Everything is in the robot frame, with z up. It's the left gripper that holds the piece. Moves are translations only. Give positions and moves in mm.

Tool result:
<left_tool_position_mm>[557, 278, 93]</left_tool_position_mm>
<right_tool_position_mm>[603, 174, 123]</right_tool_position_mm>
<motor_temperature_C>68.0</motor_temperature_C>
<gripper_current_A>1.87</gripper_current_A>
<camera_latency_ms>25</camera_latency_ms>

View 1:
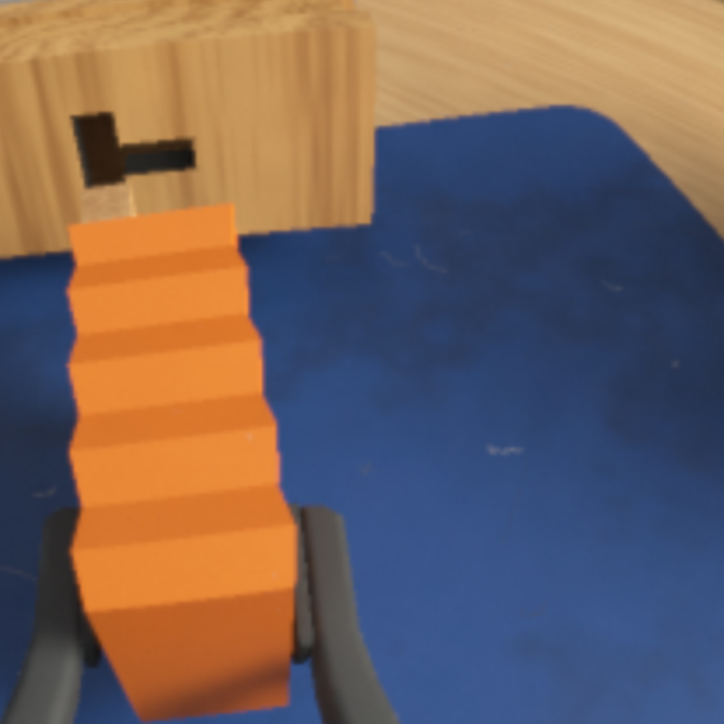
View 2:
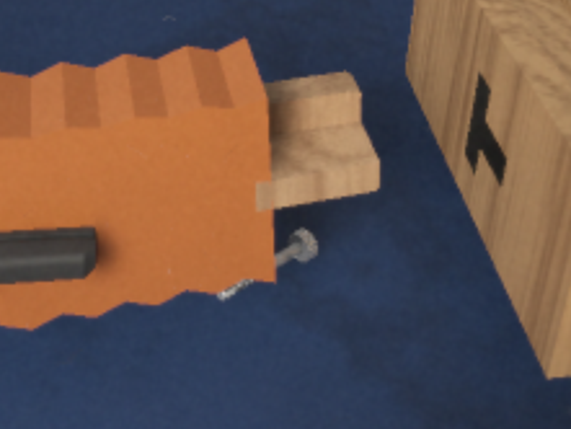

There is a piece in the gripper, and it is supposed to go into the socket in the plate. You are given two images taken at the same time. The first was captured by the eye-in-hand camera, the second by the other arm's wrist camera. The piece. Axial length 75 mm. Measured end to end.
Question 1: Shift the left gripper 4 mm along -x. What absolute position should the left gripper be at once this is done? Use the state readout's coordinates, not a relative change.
[553, 278, 93]
